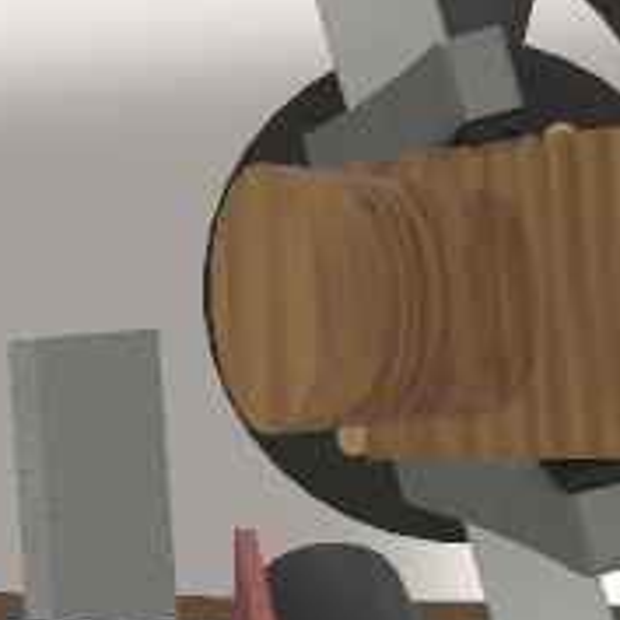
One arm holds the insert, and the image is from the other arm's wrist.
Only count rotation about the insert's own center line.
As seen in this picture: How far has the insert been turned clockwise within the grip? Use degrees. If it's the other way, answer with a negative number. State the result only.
9
